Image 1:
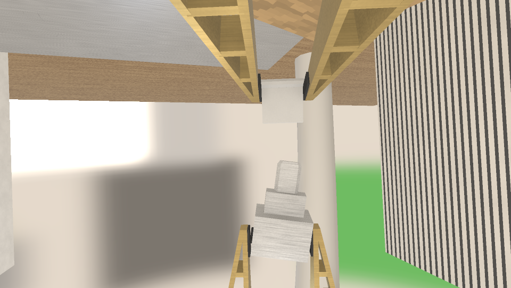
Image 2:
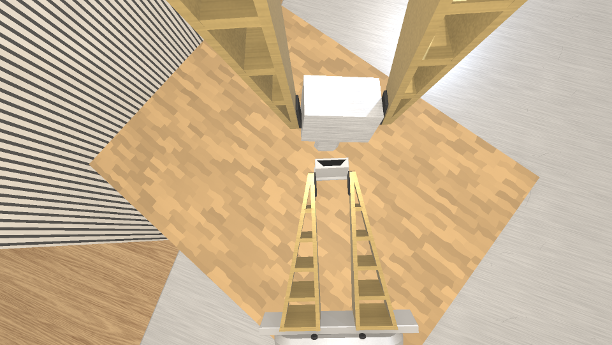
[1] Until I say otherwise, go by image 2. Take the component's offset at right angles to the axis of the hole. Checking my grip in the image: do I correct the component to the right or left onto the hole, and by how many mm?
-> Right, 3.9 mm

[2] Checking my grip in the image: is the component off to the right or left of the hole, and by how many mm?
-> Left, 3.9 mm

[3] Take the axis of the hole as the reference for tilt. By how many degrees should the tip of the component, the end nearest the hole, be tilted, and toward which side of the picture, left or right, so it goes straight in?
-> 8.4° to the right

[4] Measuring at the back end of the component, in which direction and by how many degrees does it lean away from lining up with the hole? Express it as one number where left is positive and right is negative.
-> -8.4°
